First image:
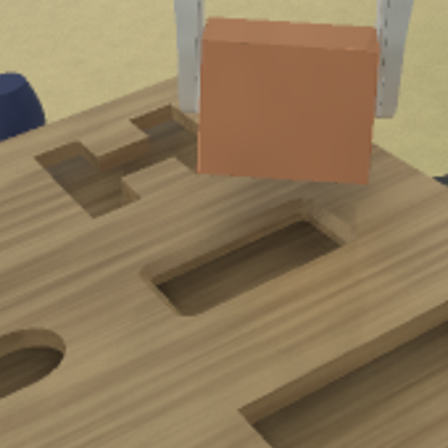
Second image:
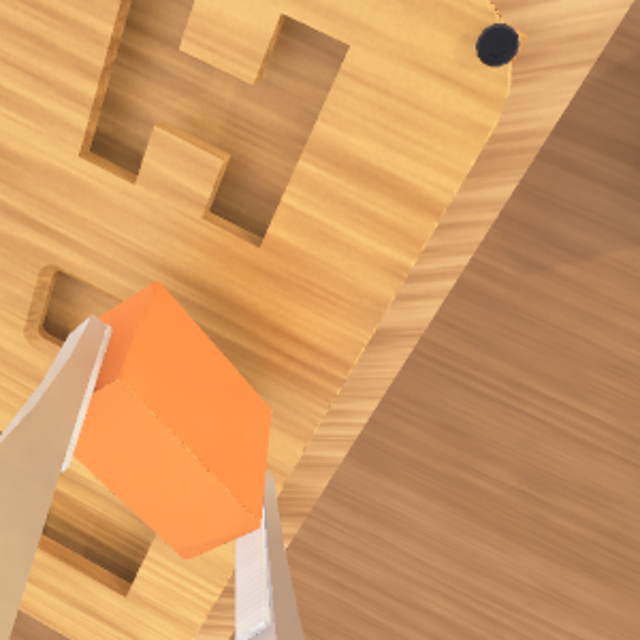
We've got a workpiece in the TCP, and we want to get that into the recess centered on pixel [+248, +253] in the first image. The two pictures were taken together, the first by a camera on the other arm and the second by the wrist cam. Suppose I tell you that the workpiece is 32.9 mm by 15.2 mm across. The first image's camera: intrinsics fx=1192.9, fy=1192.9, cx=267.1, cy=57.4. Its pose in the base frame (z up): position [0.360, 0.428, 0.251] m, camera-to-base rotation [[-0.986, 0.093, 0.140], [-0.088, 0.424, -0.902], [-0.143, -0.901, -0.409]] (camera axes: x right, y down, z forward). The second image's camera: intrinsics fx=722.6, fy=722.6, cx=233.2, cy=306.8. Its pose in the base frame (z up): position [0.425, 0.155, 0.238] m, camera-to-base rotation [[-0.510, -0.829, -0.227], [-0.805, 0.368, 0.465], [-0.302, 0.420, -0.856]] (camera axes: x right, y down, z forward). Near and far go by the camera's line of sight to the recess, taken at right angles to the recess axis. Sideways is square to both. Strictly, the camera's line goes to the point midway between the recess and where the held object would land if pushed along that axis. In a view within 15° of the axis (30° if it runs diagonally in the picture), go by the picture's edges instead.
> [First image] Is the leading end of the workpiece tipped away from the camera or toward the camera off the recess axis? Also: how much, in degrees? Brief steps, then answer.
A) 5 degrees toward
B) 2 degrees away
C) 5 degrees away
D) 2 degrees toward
If it were straight, the workpiece would be seen about 61° from end-on
It's seen about 66° from end-on
Its back end leans 66 - 61 = 5° away from the camera, so its leading end points toward the camera
Answer: A

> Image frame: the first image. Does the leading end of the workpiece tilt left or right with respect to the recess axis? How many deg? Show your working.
Leading end at [283, 163]
20 mm back along its center line: [289, 67]
If it were straight, that would be at [268, 72]
The difference has a component of 21.6 px right
At about 5.25 px/mm, that's 21.6 / 5.25 = 4.1 mm
Its back end leans asin(4.1 / 20) = 12° that way, so its leading end points left
Answer: Left, 12 degrees

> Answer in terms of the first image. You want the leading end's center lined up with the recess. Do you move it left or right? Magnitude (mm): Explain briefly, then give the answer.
Leading end at [283, 163], recess at [248, 253]
Gap along the axis ≈ 9.0 mm
Pushed straight in, it lands at [289, 202]
Its miss has a component of 49.2 px right
Scale that way ≈ 5.17 px/mm
Offset = 49.2 / 5.17 = 9.5 mm
Answer: Left, 9.5 mm

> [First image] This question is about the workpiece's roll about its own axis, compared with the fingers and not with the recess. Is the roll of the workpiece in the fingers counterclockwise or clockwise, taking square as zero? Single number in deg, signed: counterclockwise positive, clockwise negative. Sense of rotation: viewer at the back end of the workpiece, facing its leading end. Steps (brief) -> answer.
Across its leading end, its midline runs from [199, 158] to [366, 168]
Square in the fingers, that would run from [199, 161] to [365, 165]
So it's rolled about 6° clockwise
Answer: -6

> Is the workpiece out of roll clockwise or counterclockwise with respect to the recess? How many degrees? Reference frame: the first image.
Clockwise, 32 degrees

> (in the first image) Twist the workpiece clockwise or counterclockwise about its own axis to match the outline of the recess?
Counterclockwise

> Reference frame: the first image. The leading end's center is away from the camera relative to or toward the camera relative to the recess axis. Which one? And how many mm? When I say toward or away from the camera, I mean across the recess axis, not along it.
Away, 15.6 mm

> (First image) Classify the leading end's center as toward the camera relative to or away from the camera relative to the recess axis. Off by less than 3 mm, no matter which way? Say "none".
Away
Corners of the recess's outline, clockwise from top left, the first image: [146, 270], [301, 201], [349, 236], [187, 312]
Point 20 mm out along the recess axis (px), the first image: [231, 160]
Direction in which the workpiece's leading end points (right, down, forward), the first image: [-0.06, 0.95, 0.32]
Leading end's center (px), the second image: [184, 367]
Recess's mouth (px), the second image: [116, 346]
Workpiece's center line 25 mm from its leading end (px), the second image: [157, 468]
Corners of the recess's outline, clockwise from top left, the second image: [49, 271], [208, 354], [180, 418], [30, 338]
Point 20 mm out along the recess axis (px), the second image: [65, 400]
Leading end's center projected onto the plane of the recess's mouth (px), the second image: [201, 344]

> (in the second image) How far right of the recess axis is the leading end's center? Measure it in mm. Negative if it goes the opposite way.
12.3

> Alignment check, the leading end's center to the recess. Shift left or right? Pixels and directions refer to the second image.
Left
